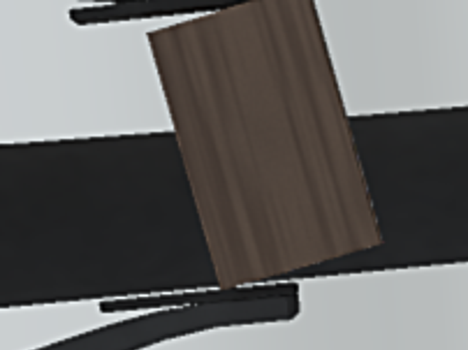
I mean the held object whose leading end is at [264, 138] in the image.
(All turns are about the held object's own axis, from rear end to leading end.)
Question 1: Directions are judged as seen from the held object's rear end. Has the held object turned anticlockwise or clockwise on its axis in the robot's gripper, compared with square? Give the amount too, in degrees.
11° clockwise
